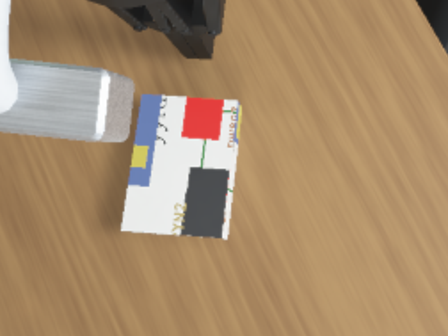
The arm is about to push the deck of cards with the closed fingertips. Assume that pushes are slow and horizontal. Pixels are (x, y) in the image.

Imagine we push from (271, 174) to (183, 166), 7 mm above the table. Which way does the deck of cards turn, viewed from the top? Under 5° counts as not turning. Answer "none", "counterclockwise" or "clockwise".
none
